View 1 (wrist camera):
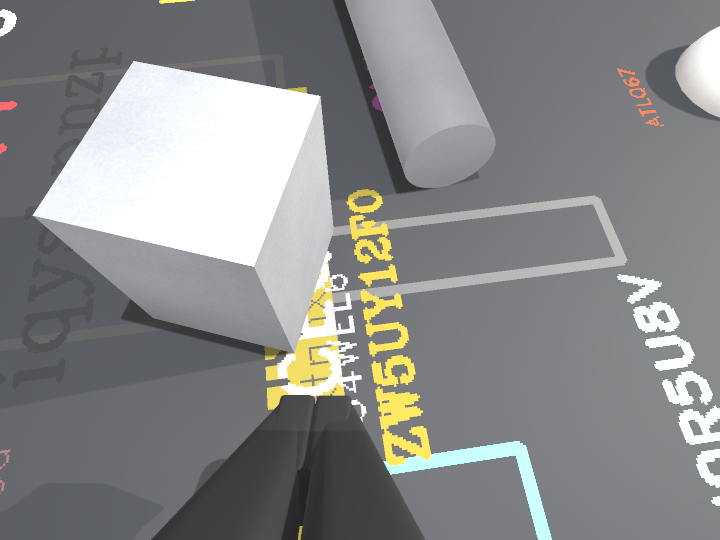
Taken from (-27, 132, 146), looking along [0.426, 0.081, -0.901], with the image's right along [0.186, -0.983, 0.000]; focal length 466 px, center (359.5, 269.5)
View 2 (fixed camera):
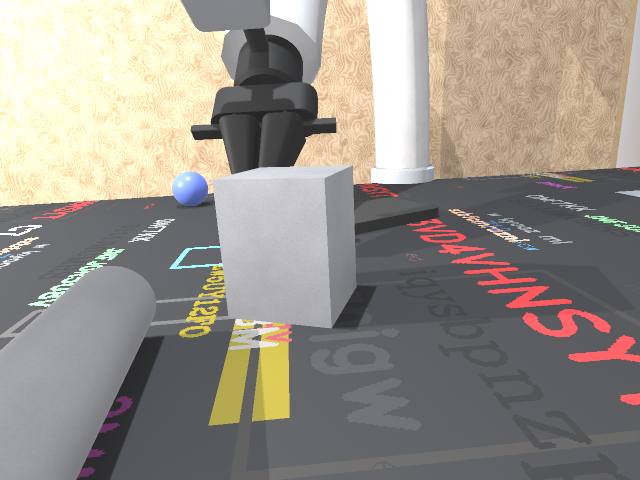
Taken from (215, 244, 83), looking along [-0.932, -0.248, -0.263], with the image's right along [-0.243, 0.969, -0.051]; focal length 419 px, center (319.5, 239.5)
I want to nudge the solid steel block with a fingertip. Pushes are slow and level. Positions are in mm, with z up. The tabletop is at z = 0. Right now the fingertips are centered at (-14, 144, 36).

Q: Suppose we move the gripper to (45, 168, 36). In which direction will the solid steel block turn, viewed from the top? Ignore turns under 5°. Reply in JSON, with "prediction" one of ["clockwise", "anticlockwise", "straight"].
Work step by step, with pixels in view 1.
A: The push goes from (316, 421) to (282, 192).
In view 1, it goes mostly up.
The center of mass is at (223, 224). Projected to the push's height, it's at (219, 216).
The push's line passes right of the center of mass.
Pushing up, right of the center of mass, turns it counterclockwise.
Answer: {"prediction": "anticlockwise"}
